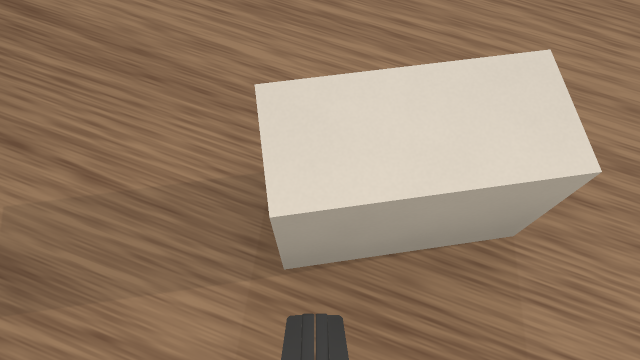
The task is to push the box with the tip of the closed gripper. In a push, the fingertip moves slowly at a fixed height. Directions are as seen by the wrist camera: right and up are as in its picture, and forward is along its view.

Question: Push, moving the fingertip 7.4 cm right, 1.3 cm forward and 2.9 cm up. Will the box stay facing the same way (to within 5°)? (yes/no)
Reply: yes

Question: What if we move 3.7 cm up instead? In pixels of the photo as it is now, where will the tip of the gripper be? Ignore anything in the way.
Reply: (314, 150)

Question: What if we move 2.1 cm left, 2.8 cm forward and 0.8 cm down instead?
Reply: (239, 322)

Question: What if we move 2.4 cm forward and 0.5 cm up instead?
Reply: (315, 279)
